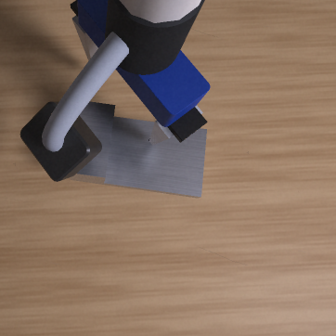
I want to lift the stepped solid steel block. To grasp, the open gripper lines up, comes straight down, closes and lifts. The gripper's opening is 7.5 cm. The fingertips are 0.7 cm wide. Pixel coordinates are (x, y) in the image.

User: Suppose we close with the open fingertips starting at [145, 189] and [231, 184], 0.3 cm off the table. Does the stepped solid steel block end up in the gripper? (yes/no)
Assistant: no
